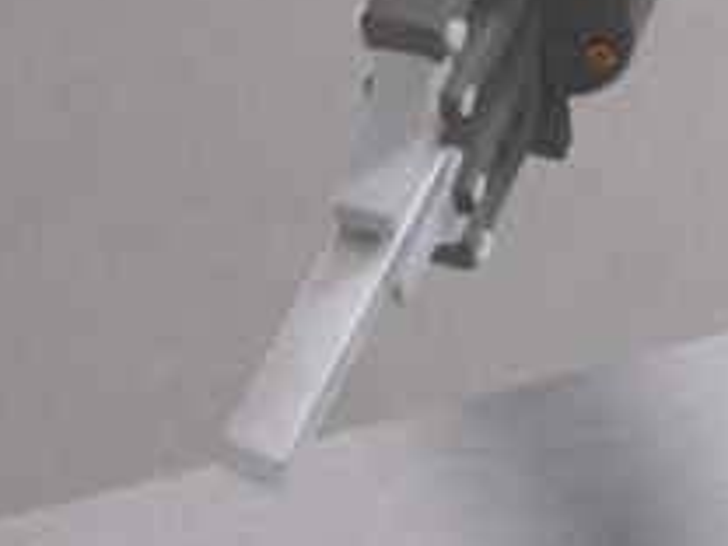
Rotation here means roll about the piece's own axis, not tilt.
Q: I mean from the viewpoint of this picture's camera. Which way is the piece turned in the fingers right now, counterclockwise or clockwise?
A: clockwise

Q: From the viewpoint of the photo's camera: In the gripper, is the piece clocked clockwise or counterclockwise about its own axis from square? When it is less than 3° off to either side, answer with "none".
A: clockwise
